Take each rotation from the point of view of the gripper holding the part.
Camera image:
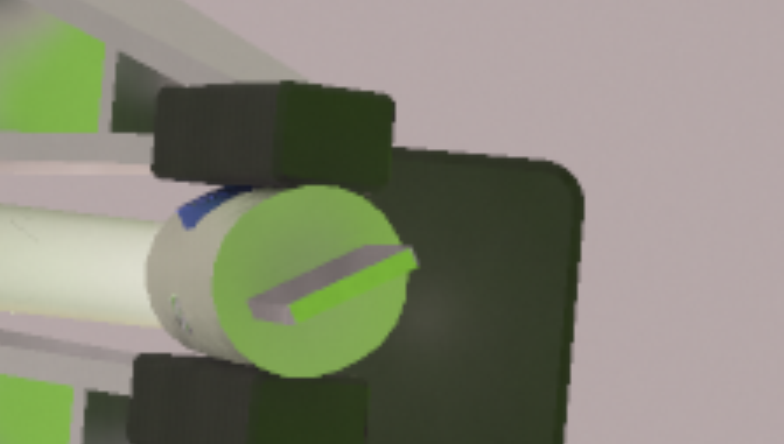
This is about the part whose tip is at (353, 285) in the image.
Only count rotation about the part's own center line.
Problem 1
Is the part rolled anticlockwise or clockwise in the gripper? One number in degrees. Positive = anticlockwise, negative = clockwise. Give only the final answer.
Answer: -29

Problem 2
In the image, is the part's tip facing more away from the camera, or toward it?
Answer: toward
